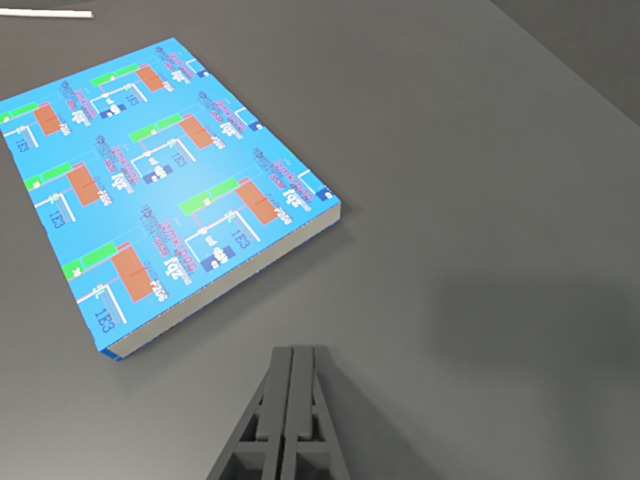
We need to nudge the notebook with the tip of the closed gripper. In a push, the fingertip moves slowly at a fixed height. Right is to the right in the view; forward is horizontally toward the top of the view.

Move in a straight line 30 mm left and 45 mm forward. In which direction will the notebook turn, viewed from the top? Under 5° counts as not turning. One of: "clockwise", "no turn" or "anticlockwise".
no turn

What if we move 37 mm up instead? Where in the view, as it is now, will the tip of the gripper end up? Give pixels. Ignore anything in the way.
[283, 318]

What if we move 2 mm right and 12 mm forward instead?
[301, 324]
